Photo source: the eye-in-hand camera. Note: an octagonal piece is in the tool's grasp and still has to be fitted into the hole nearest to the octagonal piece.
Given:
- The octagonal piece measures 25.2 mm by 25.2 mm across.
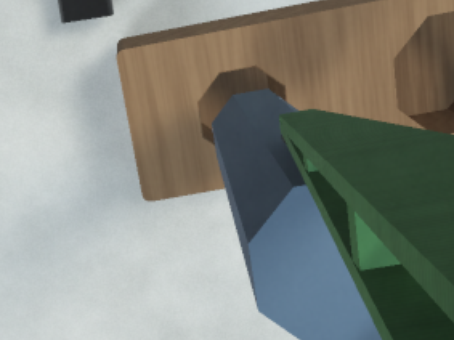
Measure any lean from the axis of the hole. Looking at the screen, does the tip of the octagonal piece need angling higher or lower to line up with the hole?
Higher
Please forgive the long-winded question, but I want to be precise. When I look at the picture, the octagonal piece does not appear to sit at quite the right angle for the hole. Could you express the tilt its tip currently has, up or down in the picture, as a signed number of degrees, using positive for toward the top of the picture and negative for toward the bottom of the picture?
-4°
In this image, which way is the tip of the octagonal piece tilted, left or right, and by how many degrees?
Right, 4 degrees
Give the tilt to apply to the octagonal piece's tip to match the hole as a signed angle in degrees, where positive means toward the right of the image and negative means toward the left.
-4°
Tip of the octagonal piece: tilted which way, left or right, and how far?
4° to the right
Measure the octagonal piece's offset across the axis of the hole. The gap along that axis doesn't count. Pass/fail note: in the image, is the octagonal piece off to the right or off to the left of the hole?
Off to the left
